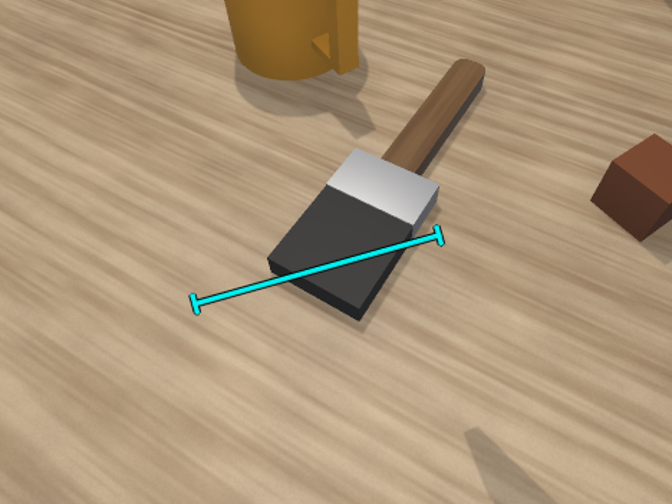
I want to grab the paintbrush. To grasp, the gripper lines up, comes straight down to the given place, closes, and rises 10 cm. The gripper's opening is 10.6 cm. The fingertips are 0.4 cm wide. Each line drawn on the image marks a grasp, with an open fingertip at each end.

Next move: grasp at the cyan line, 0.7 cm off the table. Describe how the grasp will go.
It slips out as the fingers close.
